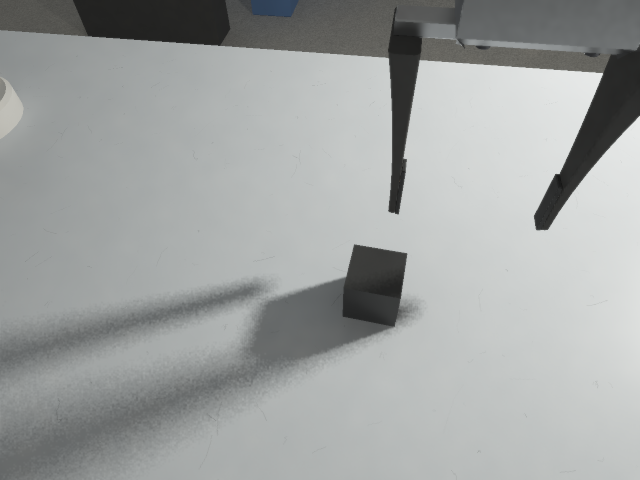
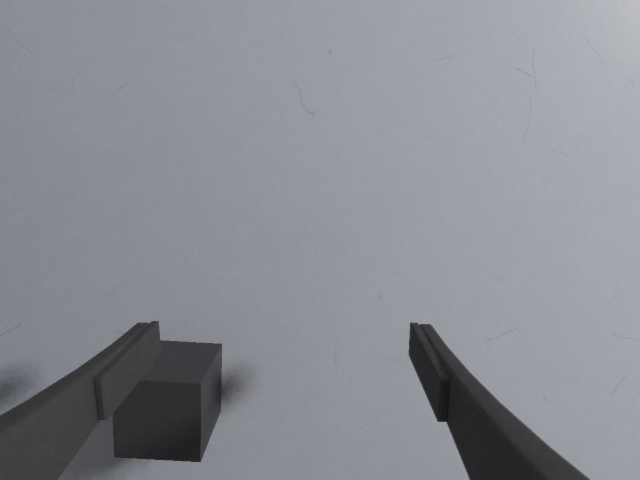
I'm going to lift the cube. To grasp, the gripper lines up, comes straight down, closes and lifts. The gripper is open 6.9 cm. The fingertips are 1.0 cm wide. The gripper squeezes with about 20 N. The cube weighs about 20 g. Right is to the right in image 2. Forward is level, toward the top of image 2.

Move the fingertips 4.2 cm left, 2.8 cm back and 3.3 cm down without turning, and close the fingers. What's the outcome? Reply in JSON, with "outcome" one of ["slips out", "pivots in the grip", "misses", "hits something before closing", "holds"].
{"outcome": "holds"}

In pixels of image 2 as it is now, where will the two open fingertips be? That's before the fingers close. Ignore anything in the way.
[88, 368] and [274, 369]

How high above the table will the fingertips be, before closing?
0.6 cm

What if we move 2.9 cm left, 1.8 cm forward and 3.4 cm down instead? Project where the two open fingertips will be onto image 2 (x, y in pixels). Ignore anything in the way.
[112, 246] and [309, 247]

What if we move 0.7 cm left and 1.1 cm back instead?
[138, 372] and [382, 373]

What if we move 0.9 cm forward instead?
[158, 306] and [410, 307]

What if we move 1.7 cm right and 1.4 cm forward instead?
[217, 289] and [472, 290]
